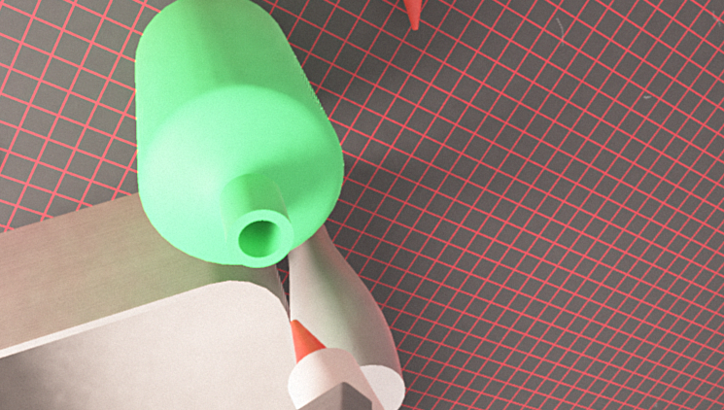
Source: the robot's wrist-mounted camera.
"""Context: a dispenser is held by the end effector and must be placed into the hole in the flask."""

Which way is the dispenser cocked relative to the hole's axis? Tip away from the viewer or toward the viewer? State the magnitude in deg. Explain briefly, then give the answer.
Tip at [294, 322]
20 mm back along its center line: [326, 383]
If it were straight, that would be at [313, 388]
The difference has a component of 0.1 px toward the viewer
At about 3.86 px/mm, that's 0.1 / 3.86 = 0.0 mm
Its back end leans asin(0.0 / 20) = 0° that way
Answer: 0 degrees

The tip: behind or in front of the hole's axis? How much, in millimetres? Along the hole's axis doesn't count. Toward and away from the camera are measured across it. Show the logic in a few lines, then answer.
Tip at [294, 322], hole at [260, 239]
Gap along the axis ≈ 26.6 mm
Pushed straight in, it lands at [274, 252]
Its miss has a component of 17.1 px away from the viewer
Scale that way ≈ 3.5 px/mm
Offset = 17.1 / 3.5 = 4.9 mm
Answer: 4.9 mm behind

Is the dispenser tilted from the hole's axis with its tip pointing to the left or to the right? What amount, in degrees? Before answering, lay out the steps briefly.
Tip at [294, 322]
20 mm back along its center line: [326, 383]
If it were straight, that would be at [313, 388]
The difference has a component of 14.1 px to the right
At about 5.34 px/mm, that's 14.1 / 5.34 = 2.6 mm
Its back end leans asin(2.6 / 20) = 7° that way, so its tip points to the left
Answer: 7 degrees left
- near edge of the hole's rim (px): [255, 220]
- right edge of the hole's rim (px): [282, 232]
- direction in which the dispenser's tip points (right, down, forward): [-0.38, -0.44, 0.82]
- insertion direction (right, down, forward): [-0.26, -0.48, 0.84]
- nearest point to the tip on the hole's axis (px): [278, 308]
